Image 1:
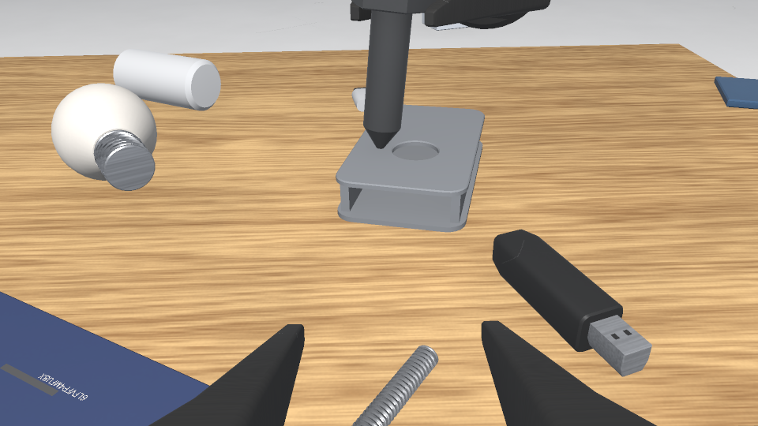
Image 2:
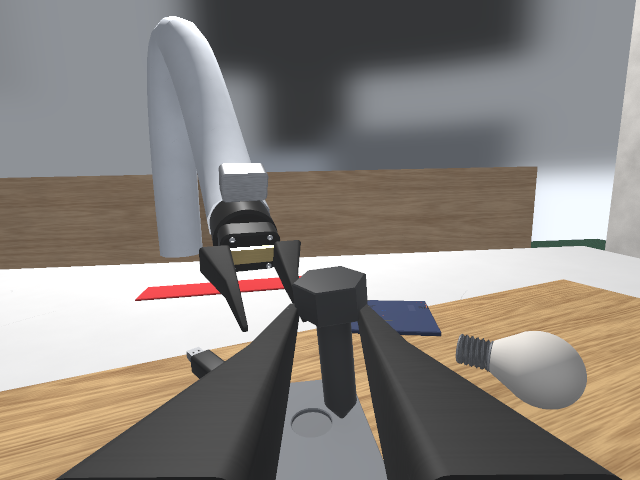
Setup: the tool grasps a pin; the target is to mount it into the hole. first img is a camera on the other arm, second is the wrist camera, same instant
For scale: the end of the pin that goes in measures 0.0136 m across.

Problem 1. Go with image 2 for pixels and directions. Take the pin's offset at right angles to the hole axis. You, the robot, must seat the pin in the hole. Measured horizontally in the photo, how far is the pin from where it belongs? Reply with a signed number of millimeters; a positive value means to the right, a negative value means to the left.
+12.6 mm

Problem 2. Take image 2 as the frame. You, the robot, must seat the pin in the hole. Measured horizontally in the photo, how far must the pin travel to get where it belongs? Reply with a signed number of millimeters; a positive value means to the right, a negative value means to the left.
-12.6 mm

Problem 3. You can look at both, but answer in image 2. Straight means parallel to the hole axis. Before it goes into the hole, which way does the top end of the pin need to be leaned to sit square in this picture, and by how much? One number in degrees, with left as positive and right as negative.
-4°

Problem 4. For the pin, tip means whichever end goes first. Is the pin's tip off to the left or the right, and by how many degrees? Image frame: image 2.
The right, 4°

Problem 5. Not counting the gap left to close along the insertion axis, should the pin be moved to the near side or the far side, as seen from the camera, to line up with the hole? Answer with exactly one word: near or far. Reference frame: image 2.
near

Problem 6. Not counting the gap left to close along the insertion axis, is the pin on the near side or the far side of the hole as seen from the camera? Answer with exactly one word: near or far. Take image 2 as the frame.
far

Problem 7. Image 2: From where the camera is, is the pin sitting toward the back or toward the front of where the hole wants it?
back

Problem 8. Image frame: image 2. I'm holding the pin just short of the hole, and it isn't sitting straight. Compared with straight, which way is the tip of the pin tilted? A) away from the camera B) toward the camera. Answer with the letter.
A

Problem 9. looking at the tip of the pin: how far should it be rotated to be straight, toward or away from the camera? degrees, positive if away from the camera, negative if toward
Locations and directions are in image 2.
-5°
